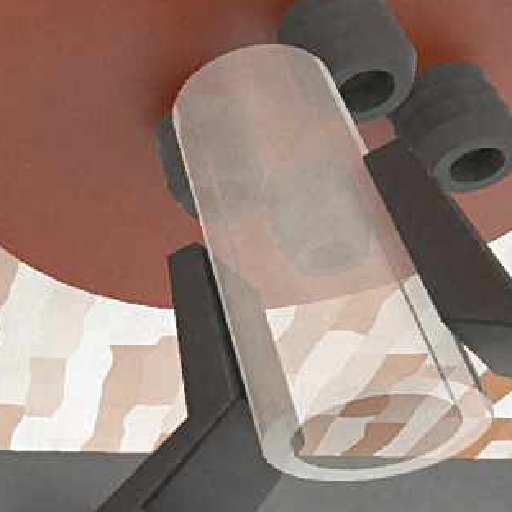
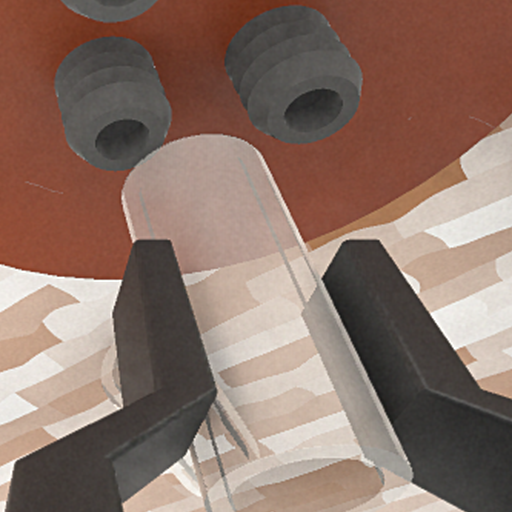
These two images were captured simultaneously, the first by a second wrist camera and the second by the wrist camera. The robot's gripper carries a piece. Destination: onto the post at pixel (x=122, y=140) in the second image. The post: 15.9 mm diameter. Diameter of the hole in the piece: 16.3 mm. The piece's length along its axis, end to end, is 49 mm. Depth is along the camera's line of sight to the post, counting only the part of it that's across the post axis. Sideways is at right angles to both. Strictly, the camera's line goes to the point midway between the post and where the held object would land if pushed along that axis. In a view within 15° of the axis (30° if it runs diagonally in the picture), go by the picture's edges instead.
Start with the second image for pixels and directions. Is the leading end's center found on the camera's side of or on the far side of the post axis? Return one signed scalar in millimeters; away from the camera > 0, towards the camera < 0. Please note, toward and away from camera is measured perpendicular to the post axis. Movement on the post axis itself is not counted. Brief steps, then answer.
The second image: leading end at (192, 186), post at (122, 140)
The first image: leading end at (250, 104), post at (365, 91)
Let g be the gap along the axis, d the offset away from the second image's camera, and s the offset to the right in the second image
s ≈ 7.5 mm
In the second image it looks 10.1 mm out along the axis: 0.68 g + 0.73 d - 0.03 s = 10.1
In the first image it looks -5.0 mm out along the axis: 0.74 g - 0.57 d + 0.37 s = -5.0
Solving: g = 0.2 mm, d = 13.9 mm
Final answer: 13.9

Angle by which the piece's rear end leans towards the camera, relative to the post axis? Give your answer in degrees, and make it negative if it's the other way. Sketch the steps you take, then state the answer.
If it were straight, the piece would be seen about 47° from end-on
It's seen about 47° from end-on
Its rear end leans 47 - 47 = 0°
Final answer: 0

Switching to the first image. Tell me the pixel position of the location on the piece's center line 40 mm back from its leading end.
(343, 352)

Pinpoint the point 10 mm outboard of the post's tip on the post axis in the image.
(392, 141)

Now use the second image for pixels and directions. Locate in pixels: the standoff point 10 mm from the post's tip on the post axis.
(136, 187)

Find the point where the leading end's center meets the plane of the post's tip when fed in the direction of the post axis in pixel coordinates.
(192, 185)

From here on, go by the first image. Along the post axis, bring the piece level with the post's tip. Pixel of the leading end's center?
(250, 103)
